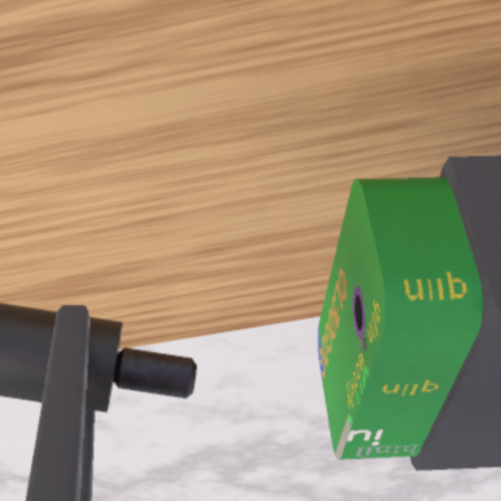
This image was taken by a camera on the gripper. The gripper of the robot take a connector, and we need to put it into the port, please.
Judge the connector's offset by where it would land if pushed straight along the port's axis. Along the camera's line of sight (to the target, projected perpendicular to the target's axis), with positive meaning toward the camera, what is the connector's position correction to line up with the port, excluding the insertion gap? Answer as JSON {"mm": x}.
{"mm": -25.0}
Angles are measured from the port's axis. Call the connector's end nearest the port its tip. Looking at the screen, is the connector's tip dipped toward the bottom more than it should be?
Yes
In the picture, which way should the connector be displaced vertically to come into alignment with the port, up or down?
Up
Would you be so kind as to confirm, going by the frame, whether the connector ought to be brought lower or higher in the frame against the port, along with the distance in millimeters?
Higher, 8.8 mm
